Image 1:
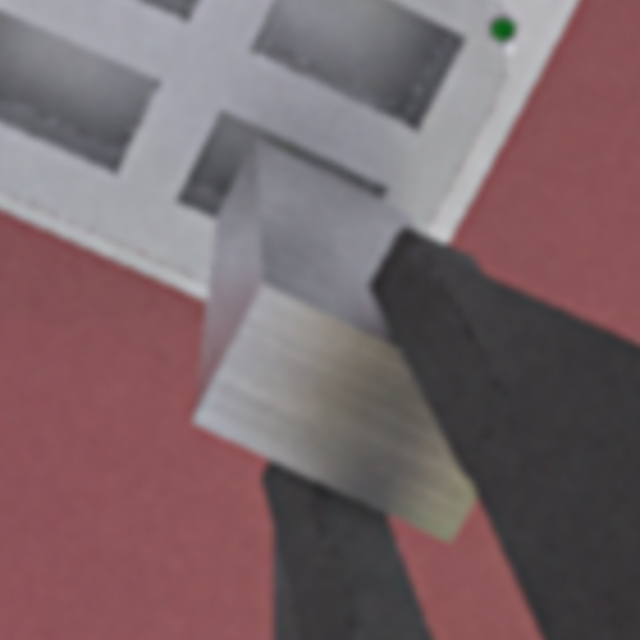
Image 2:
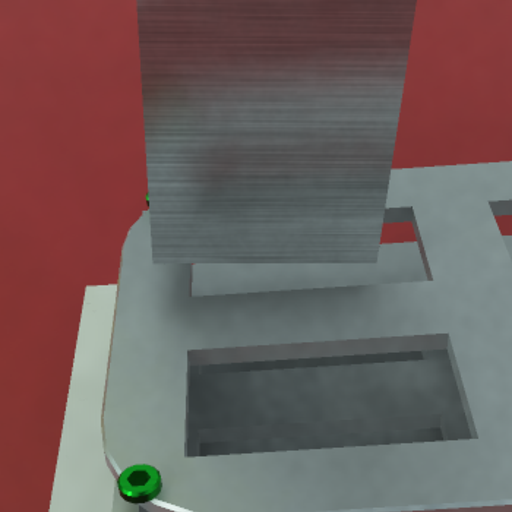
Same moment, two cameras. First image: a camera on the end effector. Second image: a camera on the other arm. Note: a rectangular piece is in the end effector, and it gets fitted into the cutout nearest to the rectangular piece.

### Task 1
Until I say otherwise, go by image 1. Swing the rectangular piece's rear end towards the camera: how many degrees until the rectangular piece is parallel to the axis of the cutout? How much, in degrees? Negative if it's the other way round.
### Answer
-8
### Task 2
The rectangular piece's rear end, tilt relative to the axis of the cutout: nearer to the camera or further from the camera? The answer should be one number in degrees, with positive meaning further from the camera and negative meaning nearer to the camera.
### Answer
-8
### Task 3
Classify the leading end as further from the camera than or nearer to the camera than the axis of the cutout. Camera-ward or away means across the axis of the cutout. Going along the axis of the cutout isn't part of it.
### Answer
further
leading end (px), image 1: x=313, y=216
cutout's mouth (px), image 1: x=282, y=194
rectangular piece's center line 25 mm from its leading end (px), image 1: x=320, y=245
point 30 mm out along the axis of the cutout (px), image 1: x=291, y=251
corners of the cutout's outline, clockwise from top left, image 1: x=220, y=108, x=389, y=187, x=340, y=277, x=175, y=201
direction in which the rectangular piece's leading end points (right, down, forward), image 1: [0.15, -0.25, 0.96]
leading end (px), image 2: x=262, y=225
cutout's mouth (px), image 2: x=306, y=249
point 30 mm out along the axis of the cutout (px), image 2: x=299, y=49
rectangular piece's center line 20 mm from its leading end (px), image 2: x=268, y=102
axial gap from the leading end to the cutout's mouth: 0.0045 m
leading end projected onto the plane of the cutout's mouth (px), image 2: x=264, y=252
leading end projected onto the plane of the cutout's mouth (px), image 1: x=311, y=208
